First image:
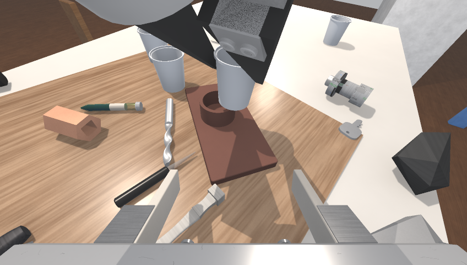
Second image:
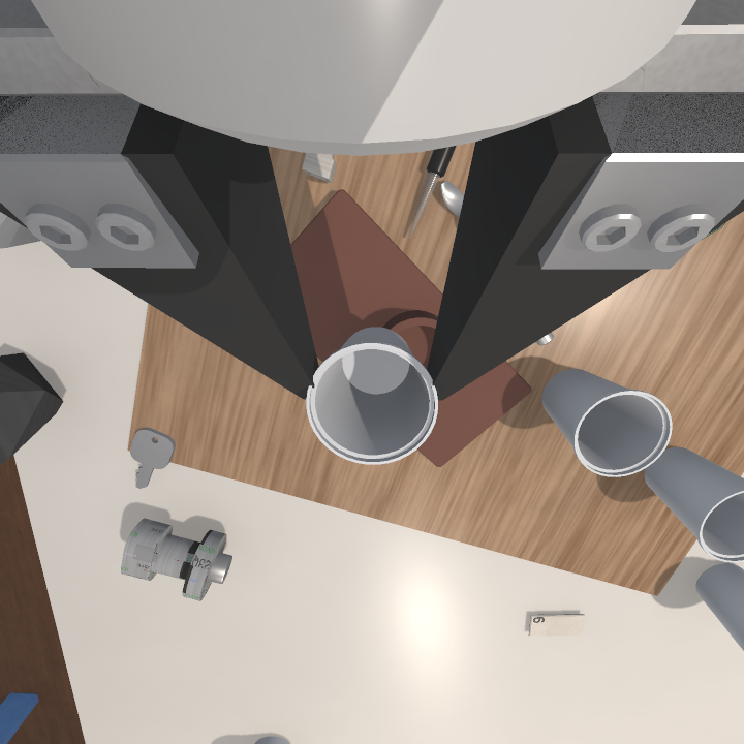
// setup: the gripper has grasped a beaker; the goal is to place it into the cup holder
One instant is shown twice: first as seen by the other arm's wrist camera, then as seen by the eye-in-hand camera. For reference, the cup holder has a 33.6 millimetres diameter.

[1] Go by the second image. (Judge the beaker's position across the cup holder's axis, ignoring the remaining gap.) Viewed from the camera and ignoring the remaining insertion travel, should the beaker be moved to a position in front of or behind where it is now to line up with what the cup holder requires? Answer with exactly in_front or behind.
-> behind
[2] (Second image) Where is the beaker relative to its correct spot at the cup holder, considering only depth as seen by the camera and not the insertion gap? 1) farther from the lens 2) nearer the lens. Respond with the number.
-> 2
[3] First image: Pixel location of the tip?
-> (233, 100)
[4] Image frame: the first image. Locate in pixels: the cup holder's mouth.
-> (217, 100)
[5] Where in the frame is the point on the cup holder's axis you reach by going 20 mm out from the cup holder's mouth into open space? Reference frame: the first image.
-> (217, 84)
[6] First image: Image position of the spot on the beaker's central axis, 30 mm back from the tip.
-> (236, 74)
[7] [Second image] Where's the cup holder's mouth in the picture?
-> (419, 361)
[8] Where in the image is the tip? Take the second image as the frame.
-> (375, 362)
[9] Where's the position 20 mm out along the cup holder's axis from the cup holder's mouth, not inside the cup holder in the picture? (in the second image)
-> (424, 374)
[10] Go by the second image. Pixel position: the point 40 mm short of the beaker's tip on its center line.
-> (372, 396)
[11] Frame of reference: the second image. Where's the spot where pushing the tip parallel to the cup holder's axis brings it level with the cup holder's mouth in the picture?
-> (376, 355)
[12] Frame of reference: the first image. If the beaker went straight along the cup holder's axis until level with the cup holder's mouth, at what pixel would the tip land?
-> (233, 107)
